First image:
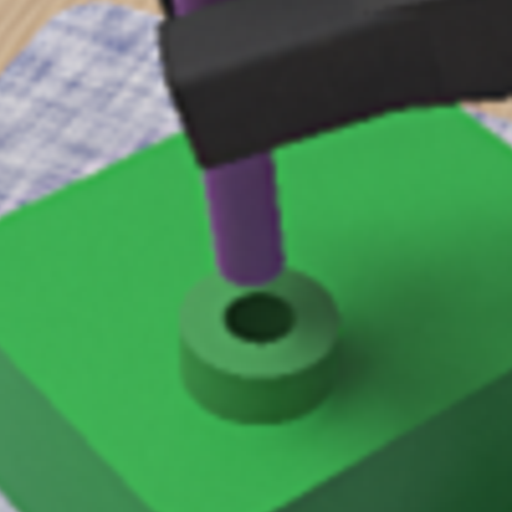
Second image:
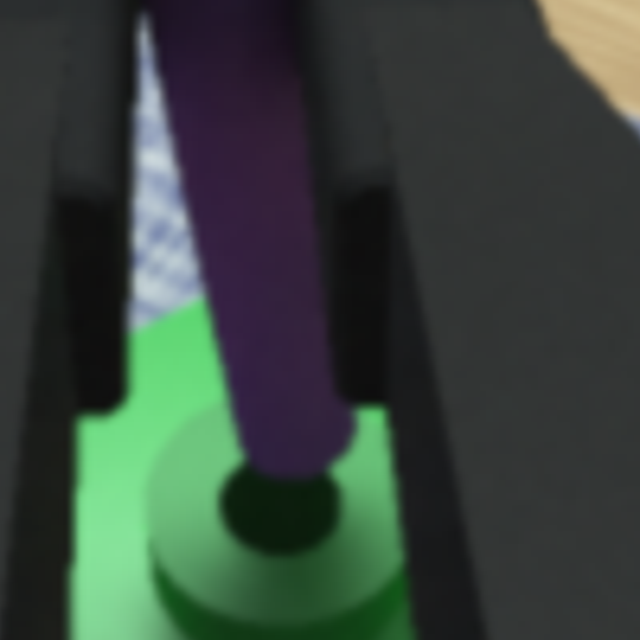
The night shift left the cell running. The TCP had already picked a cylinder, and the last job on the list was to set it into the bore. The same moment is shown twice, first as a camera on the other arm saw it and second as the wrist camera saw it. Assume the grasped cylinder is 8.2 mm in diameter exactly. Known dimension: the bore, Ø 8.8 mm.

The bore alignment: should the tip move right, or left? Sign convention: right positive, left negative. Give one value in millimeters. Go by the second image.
-1.1
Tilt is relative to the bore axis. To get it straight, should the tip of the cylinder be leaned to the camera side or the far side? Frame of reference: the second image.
Lean it 6° to the far side.
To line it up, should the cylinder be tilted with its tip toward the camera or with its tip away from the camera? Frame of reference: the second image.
Tilt it 6° with its tip away from the camera.
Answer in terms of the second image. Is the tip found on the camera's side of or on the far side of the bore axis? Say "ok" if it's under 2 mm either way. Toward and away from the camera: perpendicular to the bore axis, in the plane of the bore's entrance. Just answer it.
ok
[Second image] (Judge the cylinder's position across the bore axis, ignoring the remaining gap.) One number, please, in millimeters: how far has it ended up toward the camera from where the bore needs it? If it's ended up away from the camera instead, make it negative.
-1.0 mm
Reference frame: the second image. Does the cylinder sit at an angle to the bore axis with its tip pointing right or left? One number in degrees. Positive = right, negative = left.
7
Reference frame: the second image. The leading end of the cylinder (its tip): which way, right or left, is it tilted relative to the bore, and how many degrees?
Right, 7°
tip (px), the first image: x=250, y=260
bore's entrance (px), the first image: x=259, y=318
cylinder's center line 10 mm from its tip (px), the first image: x=243, y=204
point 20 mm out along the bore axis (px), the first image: x=262, y=191
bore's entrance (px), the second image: x=280, y=502
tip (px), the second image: x=296, y=429
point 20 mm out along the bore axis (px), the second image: x=280, y=347
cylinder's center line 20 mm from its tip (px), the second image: x=258, y=225
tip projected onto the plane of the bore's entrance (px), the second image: x=296, y=489
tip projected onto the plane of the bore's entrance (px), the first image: x=249, y=312
